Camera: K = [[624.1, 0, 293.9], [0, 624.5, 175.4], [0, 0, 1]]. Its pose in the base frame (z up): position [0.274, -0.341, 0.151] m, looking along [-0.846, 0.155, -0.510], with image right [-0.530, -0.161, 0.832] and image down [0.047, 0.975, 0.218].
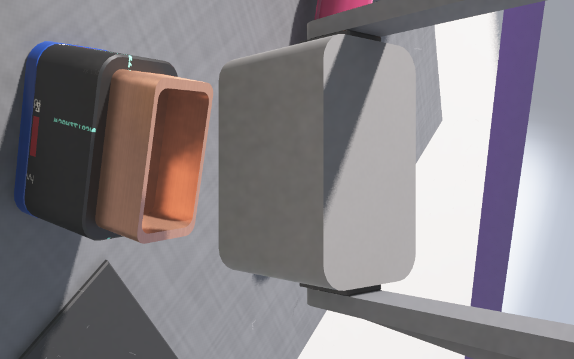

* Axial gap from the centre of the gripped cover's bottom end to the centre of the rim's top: 29.0 mm
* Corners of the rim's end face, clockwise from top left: (156, 76), (214, 83), (193, 234), (135, 245)
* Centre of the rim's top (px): (176, 161)
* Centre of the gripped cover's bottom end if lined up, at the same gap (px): (269, 187)
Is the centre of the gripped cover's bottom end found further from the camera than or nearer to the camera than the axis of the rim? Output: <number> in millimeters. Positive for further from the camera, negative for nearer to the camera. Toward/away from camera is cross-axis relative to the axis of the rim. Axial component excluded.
-4.1
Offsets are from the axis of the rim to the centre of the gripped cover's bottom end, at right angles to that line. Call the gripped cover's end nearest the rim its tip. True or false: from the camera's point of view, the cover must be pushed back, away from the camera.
True
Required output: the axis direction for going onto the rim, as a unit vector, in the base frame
[0.00, 0.00, -1.00]
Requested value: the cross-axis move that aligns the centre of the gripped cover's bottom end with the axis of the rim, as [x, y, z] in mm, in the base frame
[-3.1, 5.4, 0.0]
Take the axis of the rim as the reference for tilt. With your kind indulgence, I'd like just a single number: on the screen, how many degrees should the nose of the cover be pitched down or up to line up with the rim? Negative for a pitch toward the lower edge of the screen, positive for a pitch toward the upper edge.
+9°
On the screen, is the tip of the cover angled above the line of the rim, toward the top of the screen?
No
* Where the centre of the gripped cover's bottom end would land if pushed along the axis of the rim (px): (170, 140)
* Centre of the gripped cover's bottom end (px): (265, 165)
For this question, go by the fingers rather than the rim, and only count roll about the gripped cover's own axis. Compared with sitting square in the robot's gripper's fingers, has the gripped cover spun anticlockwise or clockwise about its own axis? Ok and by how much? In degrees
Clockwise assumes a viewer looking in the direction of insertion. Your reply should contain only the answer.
0°
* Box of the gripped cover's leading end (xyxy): [217, 56, 307, 272]
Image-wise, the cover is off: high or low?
High
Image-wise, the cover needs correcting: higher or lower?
Lower
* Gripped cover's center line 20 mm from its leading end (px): (326, 163)
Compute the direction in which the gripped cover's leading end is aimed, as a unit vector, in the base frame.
[-0.29, 0.22, -0.93]
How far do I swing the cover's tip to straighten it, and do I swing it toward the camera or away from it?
19°, toward the camera
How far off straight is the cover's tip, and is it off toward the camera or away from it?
19°, away from the camera
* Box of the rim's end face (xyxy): [135, 76, 214, 245]
